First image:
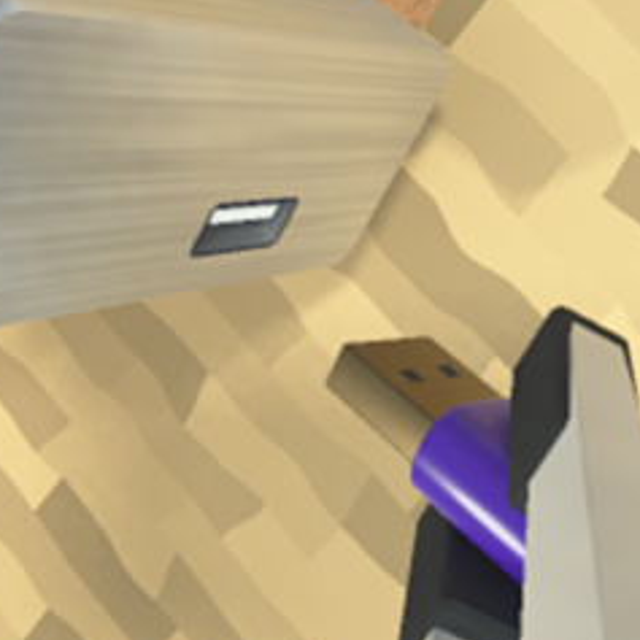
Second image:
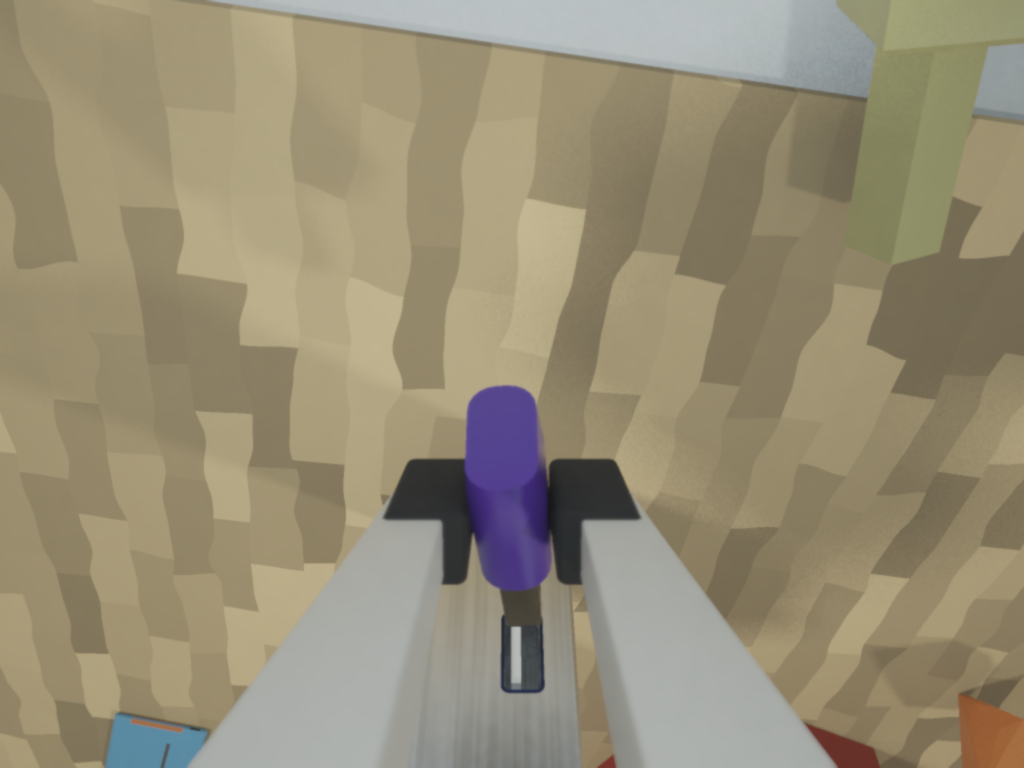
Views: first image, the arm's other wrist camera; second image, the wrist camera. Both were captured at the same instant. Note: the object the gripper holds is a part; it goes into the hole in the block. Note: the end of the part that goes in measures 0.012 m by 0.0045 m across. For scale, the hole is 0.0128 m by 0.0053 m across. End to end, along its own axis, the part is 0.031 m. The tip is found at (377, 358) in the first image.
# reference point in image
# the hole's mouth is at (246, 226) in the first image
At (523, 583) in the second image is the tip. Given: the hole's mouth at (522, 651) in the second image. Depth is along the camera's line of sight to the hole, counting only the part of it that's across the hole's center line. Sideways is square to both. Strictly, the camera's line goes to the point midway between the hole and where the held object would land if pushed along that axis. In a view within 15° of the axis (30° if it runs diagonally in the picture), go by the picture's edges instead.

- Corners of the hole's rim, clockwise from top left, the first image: (215, 207), (296, 200), (273, 242), (191, 254)
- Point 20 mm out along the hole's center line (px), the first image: (396, 349)
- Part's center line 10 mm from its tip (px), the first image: (453, 423)
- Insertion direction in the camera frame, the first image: [-0.76, -0.57, 0.29]
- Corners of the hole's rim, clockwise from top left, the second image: (504, 615), (539, 615), (541, 689), (504, 689)
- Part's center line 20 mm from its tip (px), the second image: (510, 497)
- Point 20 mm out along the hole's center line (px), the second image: (523, 562)
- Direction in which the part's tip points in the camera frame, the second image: [0.08, 0.66, 0.75]
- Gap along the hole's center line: 20.3 mm
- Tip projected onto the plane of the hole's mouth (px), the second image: (522, 673)
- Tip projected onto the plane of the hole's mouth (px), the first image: (221, 228)
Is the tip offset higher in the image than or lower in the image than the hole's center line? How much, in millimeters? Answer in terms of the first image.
Lower, 1.7 mm
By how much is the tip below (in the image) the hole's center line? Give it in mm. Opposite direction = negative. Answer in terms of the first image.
1.7
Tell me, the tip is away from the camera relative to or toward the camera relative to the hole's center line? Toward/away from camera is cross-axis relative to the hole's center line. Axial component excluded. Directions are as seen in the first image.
Toward
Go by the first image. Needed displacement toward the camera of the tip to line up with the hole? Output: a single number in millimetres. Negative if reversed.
-3.4
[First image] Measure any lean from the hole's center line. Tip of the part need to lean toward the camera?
Yes
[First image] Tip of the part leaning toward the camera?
No
